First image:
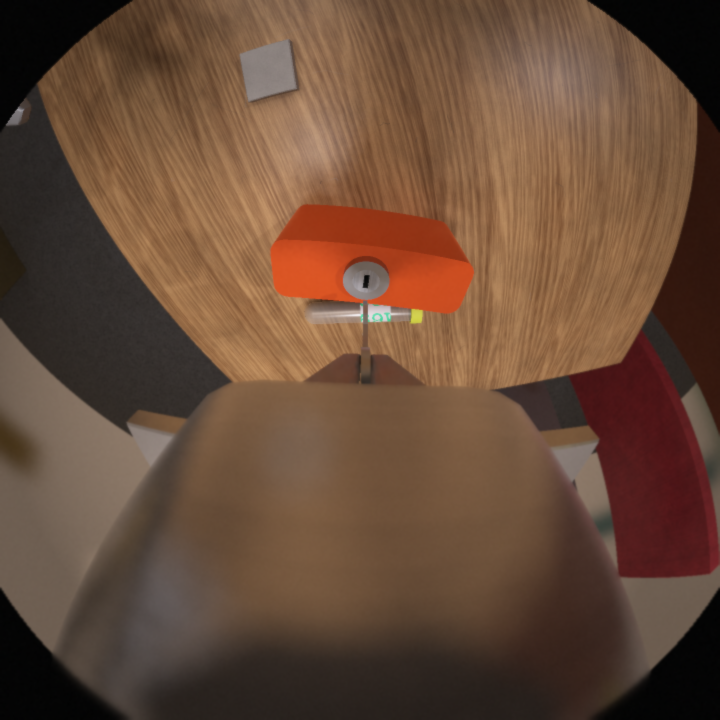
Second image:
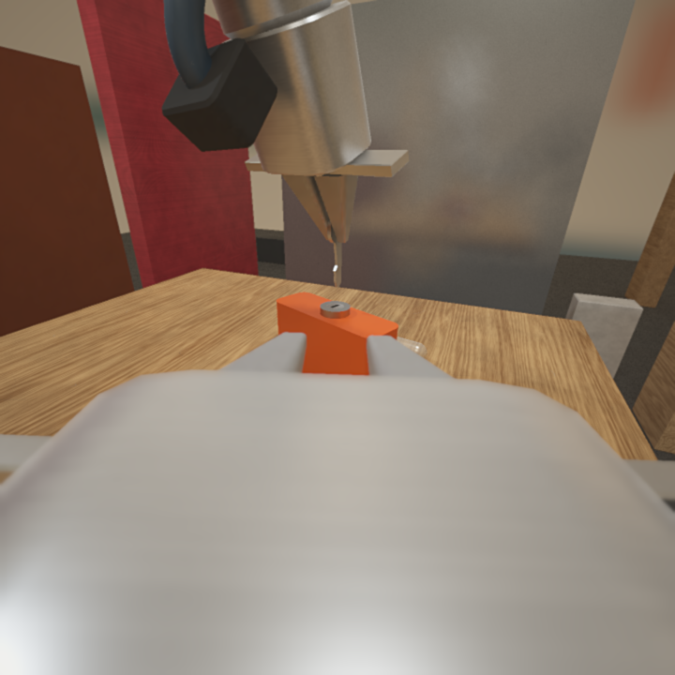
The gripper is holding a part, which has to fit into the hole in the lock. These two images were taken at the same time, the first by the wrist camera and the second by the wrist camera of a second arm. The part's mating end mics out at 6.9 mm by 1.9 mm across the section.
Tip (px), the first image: (365, 302)
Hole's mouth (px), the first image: (366, 281)
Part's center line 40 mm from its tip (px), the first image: (364, 377)
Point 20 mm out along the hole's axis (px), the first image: (365, 308)
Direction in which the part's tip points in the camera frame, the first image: [0.02, -0.77, 0.63]
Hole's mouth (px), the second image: (335, 306)
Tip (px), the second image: (337, 286)
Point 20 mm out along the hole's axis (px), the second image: (335, 279)
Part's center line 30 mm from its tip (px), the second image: (337, 243)
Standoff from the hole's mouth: 14.0 mm
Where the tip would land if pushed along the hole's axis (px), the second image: (336, 305)
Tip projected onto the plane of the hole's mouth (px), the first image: (365, 284)

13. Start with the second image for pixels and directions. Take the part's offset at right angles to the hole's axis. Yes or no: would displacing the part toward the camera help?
Yes

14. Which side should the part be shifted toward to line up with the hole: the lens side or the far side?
the lens side

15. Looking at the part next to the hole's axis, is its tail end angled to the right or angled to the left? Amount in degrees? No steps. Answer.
Left, 1°

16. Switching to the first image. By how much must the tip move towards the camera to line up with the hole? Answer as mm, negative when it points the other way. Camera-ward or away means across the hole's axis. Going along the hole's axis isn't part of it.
1.6
